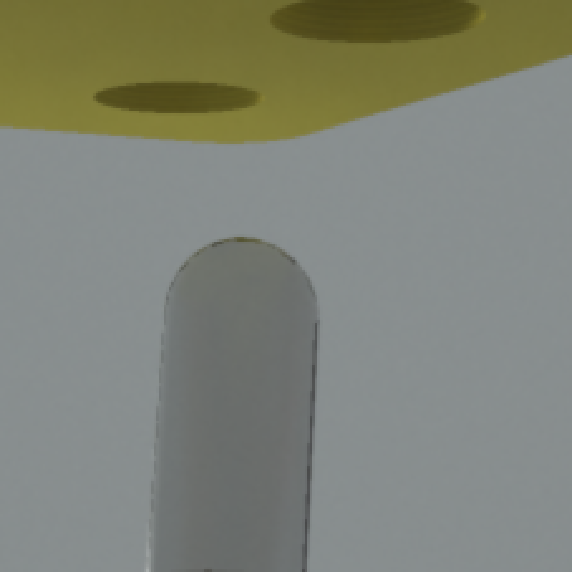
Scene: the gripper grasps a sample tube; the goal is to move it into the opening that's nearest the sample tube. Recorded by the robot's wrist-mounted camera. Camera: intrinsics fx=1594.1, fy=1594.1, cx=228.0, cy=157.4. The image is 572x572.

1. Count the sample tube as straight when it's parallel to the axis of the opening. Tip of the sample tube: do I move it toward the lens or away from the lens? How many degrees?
Toward the lens, 3°

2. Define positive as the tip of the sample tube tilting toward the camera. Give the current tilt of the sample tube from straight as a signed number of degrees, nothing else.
-3

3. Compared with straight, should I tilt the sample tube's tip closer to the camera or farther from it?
Closer to the camera.

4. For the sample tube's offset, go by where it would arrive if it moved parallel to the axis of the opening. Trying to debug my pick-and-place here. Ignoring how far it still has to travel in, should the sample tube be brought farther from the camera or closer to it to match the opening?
Farther

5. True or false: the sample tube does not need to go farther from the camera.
False

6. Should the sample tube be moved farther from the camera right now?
Yes

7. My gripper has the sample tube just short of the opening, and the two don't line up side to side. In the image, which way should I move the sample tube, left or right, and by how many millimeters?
Left, 5 mm

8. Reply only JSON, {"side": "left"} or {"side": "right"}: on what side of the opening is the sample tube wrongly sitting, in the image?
{"side": "right"}

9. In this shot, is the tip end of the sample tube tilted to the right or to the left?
It's tilted to the right.

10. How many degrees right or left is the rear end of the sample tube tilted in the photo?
3° left.
